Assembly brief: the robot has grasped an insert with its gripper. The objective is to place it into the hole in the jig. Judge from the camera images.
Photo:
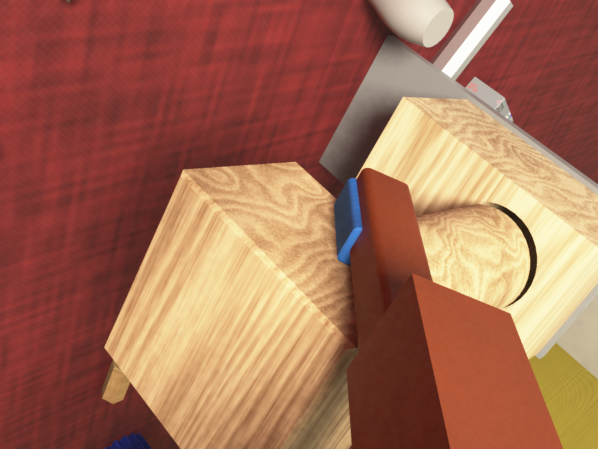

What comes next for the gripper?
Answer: It's lined up and straight, so push it straight in.
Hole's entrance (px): [483, 255]
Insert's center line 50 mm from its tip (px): [400, 283]
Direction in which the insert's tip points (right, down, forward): [0.63, -0.11, 0.77]
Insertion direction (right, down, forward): [0.63, -0.11, 0.77]
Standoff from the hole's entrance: 5.6 mm
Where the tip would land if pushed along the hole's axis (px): [483, 255]
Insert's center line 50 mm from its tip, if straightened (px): [400, 284]
